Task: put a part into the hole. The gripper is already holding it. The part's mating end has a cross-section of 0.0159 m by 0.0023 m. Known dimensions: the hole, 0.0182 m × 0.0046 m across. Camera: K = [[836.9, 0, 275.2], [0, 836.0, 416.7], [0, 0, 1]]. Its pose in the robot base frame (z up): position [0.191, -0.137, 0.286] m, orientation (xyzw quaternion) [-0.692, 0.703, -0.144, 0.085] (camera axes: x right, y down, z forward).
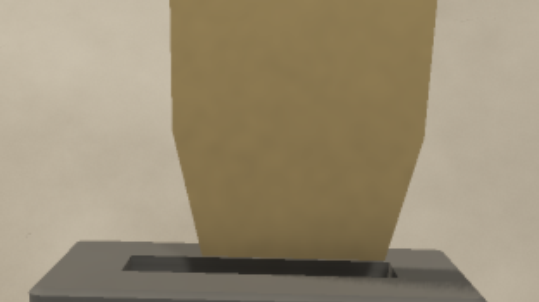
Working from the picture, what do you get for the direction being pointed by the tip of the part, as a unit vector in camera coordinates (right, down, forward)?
[-0.03, 0.92, 0.40]
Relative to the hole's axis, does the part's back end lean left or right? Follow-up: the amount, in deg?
0°
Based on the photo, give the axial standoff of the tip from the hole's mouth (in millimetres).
1 mm
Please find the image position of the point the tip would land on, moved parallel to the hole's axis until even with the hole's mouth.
x=292, y=266
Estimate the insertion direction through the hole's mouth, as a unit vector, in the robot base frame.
[-0.74, 0.00, -0.67]
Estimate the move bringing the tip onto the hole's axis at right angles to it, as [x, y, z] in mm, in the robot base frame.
[-0.1, 2.2, 0.1]
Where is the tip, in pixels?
x=293, y=256
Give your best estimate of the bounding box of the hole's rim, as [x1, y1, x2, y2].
[121, 255, 398, 278]
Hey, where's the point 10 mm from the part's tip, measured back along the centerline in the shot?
x=299, y=100
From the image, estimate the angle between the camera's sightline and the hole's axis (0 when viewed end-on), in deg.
77°
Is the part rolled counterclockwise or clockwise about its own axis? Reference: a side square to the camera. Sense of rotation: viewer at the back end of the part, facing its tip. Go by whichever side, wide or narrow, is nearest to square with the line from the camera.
Counterclockwise
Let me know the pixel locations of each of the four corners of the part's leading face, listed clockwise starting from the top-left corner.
x=203, y=252, x=382, y=256, x=384, y=260, x=202, y=256
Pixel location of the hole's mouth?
x=260, y=266
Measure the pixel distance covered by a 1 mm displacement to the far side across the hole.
3.4
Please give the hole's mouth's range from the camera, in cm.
5.8 cm
